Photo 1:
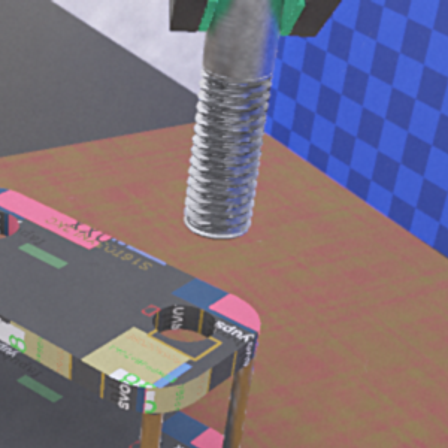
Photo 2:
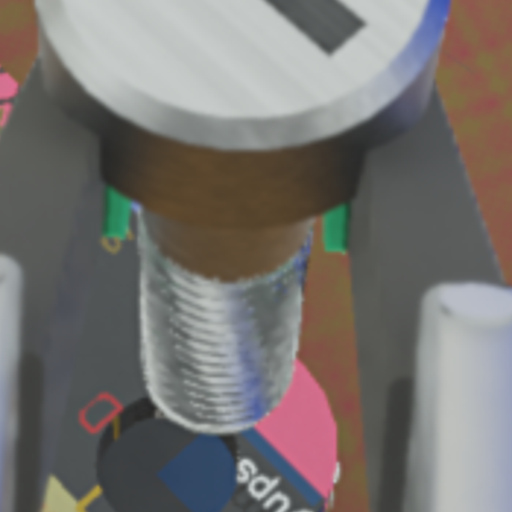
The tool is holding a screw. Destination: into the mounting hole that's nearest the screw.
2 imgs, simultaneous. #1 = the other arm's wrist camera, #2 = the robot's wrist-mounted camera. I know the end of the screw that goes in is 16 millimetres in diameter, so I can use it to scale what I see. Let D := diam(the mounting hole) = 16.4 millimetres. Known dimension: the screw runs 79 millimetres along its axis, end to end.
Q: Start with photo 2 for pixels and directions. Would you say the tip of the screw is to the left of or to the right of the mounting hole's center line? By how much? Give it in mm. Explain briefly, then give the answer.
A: Tip at [217, 363], mounting hole at [168, 462]
Gap along the axis ≈ 26.9 mm
Pushed straight in, it lands at [211, 453]
Its miss has a component of 42.9 px to the right
Scale that way ≈ 8.8 px/mm
Offset = 42.9 / 8.8 = 4.9 mm
=> right, 4.9 mm

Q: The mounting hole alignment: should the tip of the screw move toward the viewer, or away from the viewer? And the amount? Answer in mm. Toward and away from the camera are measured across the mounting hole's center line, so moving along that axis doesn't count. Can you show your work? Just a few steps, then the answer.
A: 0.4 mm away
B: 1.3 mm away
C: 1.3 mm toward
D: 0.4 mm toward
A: Photo 2: tip at [217, 363], mounting hole at [168, 462]
Photo 1: tip at [216, 224], mounting hole at [185, 323]
Let g be the gap along the axis, d the offset away from photo 2's camera, and s the offset to the right in photo 2
s ≈ 4.9 mm
In photo 2 it looks 9.9 mm out along the axis: 0.33 g + 0.94 d - 0.03 s = 9.9
In photo 1 it looks 23.7 mm out along the axis: 0.84 g + 0.54 d + 0.1 s = 23.7
Solving: g = 26.8 mm, d = 1.3 mm
=> C

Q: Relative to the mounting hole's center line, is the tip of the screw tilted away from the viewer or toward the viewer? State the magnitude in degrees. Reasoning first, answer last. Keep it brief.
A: If it were straight, the screw would be seen about 22° from end-on
It's seen about 22° from end-on
Its top leans 22 - 22 = 0°
=> 0°
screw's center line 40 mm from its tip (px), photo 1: [238, 57]
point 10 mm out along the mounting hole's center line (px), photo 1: [189, 288]
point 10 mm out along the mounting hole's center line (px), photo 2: [168, 431]
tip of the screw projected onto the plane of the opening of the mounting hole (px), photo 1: [203, 320]
